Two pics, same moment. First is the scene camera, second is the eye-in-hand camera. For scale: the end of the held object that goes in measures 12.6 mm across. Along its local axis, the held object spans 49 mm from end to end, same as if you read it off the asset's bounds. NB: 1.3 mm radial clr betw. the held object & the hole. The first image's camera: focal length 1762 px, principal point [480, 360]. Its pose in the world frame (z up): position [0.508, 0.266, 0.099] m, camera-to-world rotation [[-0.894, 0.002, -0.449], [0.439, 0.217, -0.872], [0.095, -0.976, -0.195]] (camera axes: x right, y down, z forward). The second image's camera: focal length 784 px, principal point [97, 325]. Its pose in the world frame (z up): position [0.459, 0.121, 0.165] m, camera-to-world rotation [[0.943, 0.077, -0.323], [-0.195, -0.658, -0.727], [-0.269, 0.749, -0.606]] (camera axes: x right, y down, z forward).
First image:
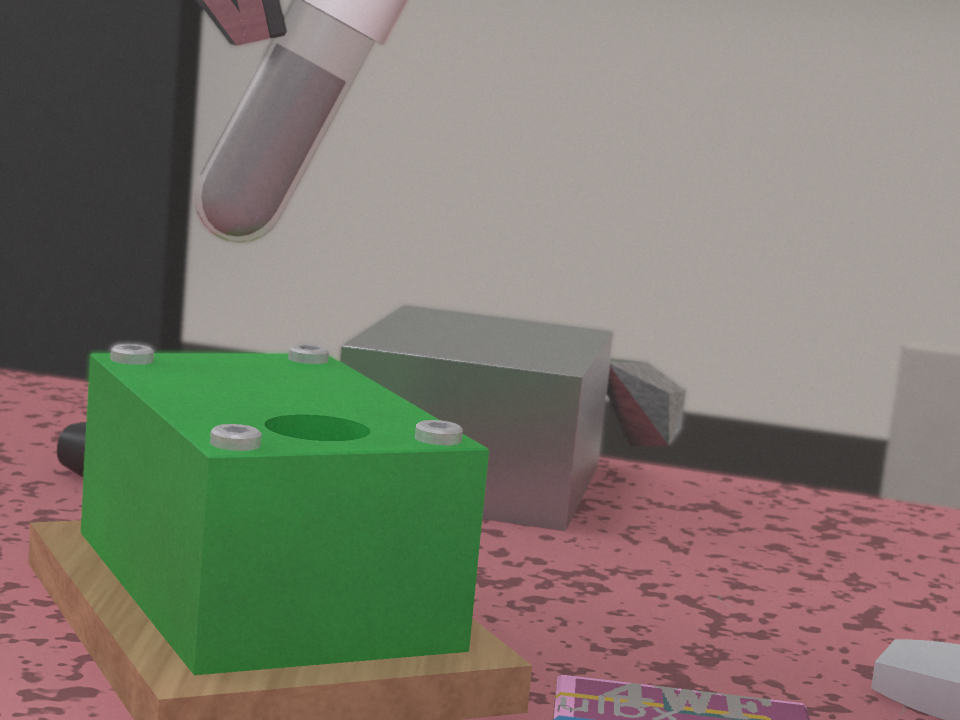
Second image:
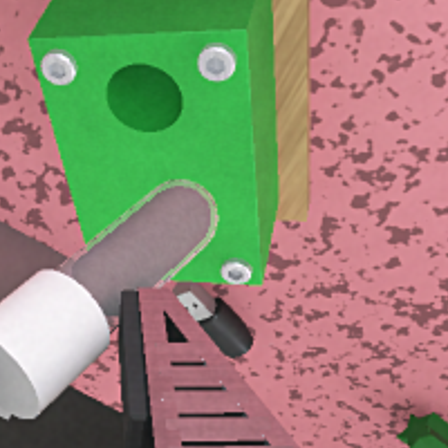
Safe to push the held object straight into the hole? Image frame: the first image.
No. Swing the held object's back end 24° left, pivoting on its tip. Shift the held object 15.7 mm right and 3.8 mm farther from the camera. Then push it straight in.
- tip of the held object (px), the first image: [218, 236]
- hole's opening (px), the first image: [317, 427]
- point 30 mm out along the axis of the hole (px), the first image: [334, 220]
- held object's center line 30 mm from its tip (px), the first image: [322, 42]
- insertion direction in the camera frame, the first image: [-0.10, 0.98, 0.19]
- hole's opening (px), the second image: [144, 99]
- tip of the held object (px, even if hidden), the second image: [200, 199]
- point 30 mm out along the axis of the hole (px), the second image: [103, 200]
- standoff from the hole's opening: 26.9 mm
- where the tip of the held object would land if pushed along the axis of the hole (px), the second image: [227, 106]
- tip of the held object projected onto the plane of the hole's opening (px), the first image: [206, 426]
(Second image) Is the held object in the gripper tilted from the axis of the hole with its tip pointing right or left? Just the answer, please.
right
